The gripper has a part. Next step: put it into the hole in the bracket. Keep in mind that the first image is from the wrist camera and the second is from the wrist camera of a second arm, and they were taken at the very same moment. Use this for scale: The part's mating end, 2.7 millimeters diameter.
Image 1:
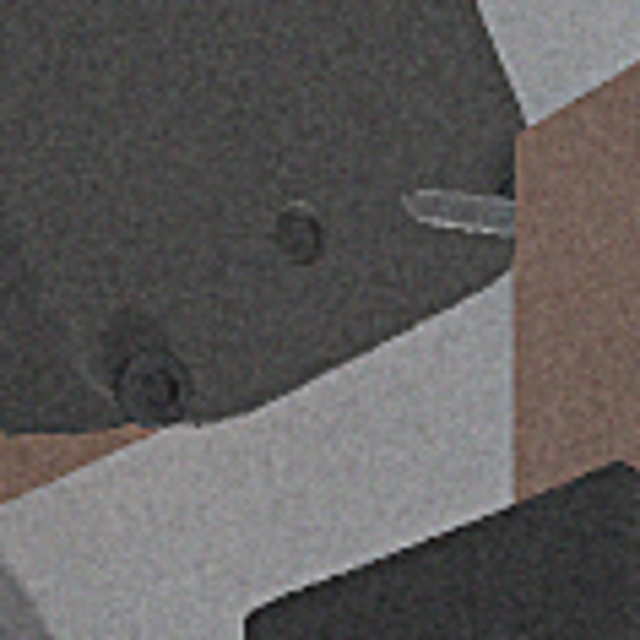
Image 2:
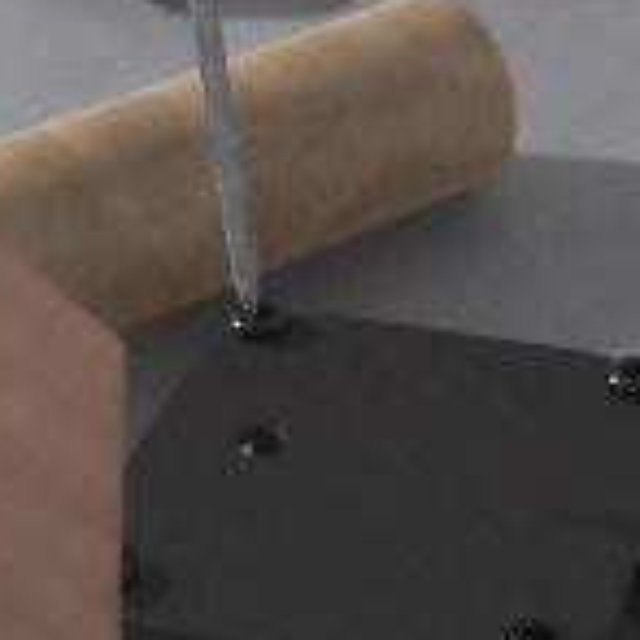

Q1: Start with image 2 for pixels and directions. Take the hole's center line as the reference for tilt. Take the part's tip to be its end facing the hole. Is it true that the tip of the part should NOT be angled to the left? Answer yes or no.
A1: no
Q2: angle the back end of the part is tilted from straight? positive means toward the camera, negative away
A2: -14°
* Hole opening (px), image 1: (301, 233)
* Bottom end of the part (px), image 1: (401, 202)
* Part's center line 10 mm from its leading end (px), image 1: (463, 211)
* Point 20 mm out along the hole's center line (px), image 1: (430, 196)
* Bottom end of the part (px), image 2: (253, 319)
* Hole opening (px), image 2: (259, 440)
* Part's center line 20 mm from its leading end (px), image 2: (223, 128)
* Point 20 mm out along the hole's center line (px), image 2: (251, 273)
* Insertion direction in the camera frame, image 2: [0.02, 0.91, 0.41]
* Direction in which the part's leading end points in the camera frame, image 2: [0.14, 0.97, 0.19]
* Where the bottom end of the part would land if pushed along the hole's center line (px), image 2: (258, 444)
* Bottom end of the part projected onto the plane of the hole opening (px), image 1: (306, 229)
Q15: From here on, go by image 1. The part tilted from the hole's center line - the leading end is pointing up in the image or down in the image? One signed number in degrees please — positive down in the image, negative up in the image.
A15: -12
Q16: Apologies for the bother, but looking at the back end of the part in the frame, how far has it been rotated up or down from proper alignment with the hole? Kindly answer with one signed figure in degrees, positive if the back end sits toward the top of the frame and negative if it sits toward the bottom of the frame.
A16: -12°
